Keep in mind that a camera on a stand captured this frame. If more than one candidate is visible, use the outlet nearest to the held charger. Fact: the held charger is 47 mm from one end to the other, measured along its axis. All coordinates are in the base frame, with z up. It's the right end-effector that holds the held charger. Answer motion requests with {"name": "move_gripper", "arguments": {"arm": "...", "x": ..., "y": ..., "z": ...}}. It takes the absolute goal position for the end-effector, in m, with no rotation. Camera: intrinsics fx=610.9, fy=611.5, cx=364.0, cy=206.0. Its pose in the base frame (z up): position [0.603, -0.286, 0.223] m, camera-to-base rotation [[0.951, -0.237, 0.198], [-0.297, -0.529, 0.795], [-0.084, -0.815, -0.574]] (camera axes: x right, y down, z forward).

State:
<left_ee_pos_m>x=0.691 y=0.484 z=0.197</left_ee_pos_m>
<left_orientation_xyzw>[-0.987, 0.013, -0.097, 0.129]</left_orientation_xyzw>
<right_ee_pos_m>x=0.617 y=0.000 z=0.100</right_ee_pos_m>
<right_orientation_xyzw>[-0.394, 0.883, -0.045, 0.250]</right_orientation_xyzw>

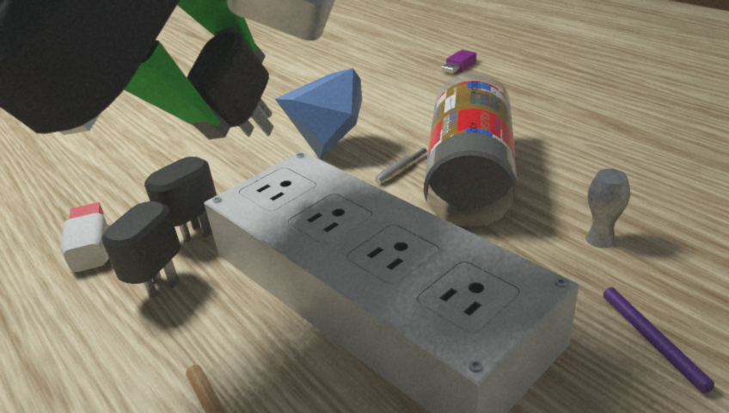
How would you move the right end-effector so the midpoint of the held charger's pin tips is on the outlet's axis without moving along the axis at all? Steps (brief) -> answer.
Now at x=0.617 y=0.000 z=0.100
Move by x=0.000 y=0.004 z=0.000
x: 0.617 + 0.000 = 0.617
y: 0.000 + 0.004 = 0.004
z: 0.100 + 0.000 = 0.100
Final answer: {"name": "move_gripper", "arguments": {"arm": "right", "x": 0.617, "y": 0.004, "z": 0.100}}
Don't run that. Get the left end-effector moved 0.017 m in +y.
{"name": "move_gripper", "arguments": {"arm": "left", "x": 0.691, "y": 0.501, "z": 0.197}}
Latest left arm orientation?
[-0.987, 0.013, -0.097, 0.129]
